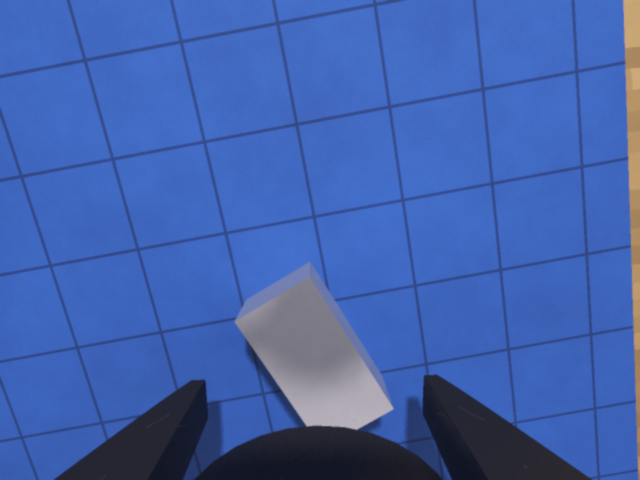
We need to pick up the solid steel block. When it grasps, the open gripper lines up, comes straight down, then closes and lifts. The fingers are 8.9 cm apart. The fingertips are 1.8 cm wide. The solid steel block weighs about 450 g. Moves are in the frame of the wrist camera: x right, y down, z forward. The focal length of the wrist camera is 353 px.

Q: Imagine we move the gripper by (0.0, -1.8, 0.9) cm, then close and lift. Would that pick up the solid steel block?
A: Yes.

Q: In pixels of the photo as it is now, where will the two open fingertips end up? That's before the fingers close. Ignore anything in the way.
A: (214, 348) and (417, 344)

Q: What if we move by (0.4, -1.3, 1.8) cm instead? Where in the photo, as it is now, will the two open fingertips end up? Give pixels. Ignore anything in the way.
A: (227, 351) and (419, 347)

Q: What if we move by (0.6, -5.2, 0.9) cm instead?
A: (226, 270) and (429, 266)

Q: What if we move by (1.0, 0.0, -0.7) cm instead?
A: (226, 406) and (453, 401)

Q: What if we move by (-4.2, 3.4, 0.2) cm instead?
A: (107, 477) and (321, 471)

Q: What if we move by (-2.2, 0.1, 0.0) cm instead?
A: (152, 400) and (368, 395)
